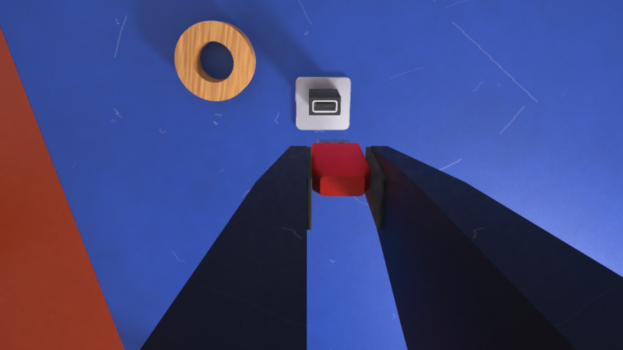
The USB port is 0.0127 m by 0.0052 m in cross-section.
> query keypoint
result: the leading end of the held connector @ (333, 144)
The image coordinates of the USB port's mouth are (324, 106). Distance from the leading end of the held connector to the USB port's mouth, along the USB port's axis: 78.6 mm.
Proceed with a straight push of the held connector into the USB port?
Yes. It's lined up and straight, so slide it straight in.
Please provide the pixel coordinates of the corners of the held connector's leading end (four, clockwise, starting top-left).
(317, 139), (348, 139), (348, 150), (317, 150)
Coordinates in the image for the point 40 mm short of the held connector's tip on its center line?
(341, 181)
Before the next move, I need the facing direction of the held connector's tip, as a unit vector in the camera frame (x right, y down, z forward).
[0.00, -0.34, 0.94]
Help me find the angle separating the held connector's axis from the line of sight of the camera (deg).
16°
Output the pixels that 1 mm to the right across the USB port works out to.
1.8
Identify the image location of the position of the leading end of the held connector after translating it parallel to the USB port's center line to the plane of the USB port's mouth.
(324, 106)
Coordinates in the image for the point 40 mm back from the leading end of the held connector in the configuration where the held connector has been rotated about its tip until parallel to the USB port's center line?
(341, 181)
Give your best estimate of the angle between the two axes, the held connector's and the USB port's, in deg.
0°
